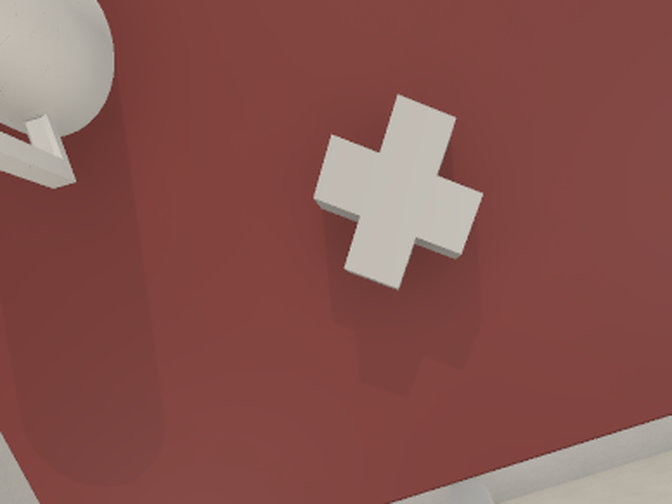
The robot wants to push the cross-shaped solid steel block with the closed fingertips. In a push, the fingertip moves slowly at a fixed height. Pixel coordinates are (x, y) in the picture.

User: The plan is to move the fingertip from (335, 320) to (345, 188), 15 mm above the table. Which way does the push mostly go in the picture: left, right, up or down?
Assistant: up

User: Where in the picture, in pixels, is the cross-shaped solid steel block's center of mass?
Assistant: (398, 201)

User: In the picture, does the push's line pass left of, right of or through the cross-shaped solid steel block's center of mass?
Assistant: Left of it

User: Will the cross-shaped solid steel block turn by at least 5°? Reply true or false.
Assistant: true
